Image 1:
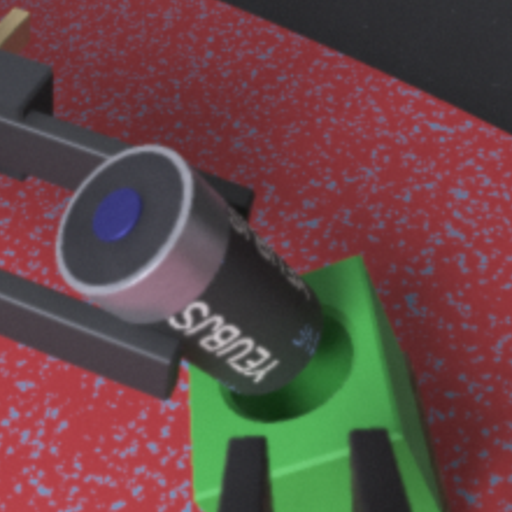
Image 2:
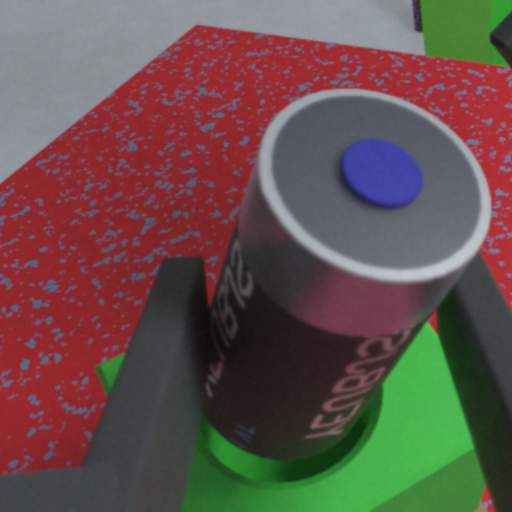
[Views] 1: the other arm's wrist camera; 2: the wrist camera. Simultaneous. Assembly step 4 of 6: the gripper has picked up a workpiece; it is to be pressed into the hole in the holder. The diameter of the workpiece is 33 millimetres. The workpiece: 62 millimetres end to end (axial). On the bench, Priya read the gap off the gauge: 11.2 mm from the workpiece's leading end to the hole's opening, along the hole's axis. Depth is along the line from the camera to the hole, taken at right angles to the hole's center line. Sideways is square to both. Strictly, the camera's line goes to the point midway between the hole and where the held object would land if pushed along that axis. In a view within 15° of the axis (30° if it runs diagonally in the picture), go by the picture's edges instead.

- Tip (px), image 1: (264, 332)
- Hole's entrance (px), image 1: (286, 359)
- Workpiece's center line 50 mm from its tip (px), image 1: (150, 241)
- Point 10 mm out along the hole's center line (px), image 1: (272, 335)
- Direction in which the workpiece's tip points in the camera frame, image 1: [0.33, 0.33, 0.88]
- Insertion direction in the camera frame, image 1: [0.26, 0.59, 0.77]
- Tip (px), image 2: (281, 375)
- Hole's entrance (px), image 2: (285, 391)
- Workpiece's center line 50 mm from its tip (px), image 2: (357, 222)
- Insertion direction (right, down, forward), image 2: [-0.05, 0.63, 0.78]
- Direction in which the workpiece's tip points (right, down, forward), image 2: [-0.33, 0.60, 0.73]
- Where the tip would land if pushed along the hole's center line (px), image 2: (285, 400)
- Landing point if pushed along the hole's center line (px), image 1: (280, 359)
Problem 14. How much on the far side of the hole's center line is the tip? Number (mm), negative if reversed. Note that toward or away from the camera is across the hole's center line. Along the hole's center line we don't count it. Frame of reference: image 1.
1.3
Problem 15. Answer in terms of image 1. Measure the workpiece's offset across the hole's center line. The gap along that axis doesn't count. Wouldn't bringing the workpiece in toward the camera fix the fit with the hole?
Yes
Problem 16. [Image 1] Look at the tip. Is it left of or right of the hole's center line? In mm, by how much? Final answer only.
Left, 1.4 mm
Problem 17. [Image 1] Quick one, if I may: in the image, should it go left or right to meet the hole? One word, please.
right
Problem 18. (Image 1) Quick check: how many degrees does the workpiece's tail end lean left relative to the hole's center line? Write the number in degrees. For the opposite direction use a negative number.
12.0
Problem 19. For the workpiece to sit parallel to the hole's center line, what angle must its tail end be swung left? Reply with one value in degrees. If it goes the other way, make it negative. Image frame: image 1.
-12.0
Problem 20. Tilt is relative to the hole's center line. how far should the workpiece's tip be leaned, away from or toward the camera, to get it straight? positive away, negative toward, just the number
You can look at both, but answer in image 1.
-11.6°
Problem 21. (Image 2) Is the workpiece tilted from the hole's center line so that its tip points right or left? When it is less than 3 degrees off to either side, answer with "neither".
Left
